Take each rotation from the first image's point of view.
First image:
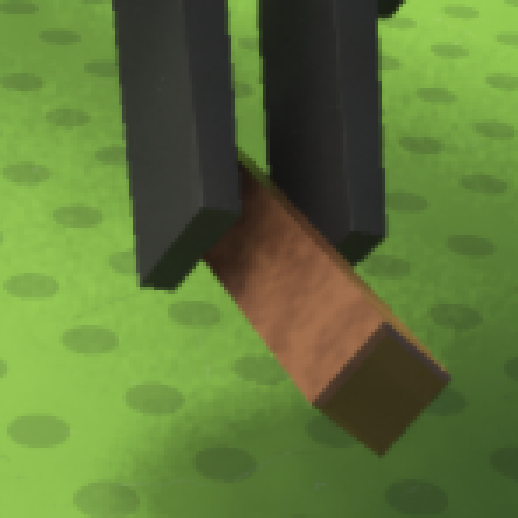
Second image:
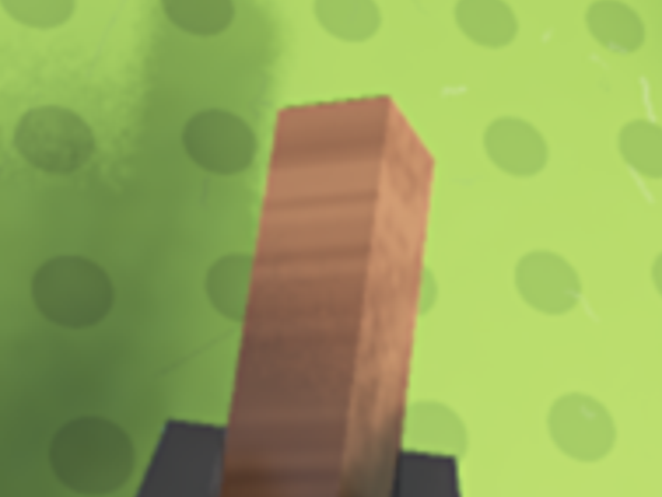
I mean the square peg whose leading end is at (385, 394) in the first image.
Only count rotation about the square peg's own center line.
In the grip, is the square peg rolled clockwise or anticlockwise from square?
clockwise
